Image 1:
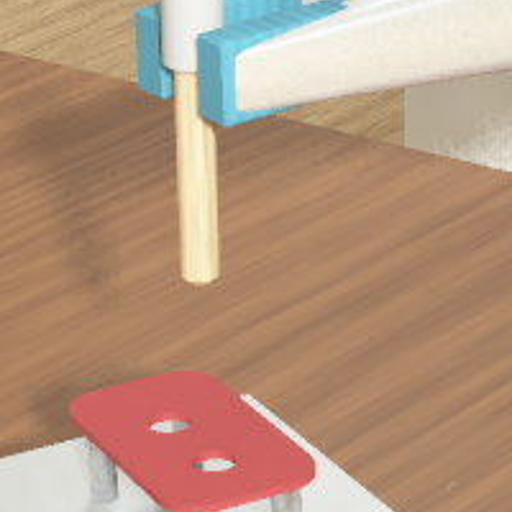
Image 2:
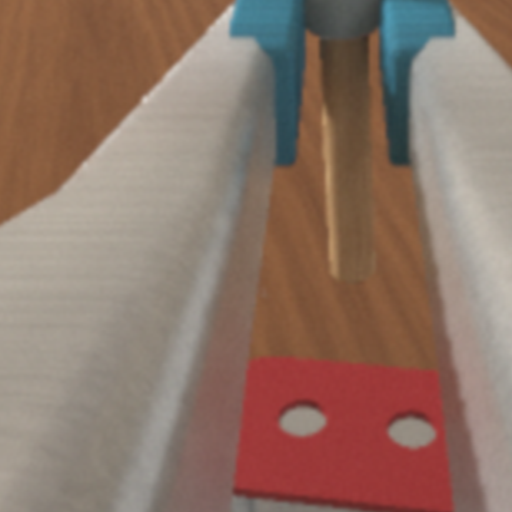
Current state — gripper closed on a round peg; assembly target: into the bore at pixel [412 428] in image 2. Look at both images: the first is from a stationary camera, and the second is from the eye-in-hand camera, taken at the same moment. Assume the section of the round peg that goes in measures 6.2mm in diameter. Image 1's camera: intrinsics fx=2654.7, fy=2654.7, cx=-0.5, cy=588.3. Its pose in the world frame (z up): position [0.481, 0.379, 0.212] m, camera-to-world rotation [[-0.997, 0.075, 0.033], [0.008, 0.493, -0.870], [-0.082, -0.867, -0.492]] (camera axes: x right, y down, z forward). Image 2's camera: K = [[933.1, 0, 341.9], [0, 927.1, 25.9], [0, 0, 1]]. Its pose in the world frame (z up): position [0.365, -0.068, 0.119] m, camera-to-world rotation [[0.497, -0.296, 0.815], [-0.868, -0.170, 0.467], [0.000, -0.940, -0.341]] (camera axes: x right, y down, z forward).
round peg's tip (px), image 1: (200, 279)
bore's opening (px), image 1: (169, 422)
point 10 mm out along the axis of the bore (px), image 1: (166, 368)
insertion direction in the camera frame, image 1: [0.08, 0.87, 0.49]
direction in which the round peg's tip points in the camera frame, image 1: [0.07, 0.85, 0.52]
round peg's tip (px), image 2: (353, 275)
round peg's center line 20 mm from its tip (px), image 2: (347, 145)
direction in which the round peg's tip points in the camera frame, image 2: [0.04, 0.94, 0.34]
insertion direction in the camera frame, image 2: [0.00, 0.94, 0.34]
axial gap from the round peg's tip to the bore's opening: 28.3 mm
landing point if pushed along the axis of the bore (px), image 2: (352, 436)
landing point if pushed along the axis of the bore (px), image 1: (207, 437)
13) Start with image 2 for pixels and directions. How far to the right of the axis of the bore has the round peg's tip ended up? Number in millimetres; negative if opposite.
-8.8
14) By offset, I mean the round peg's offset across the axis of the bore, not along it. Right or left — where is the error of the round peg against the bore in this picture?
Left
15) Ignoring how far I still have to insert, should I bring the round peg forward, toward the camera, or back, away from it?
I should bring it back.
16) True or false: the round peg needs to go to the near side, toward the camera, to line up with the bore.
False
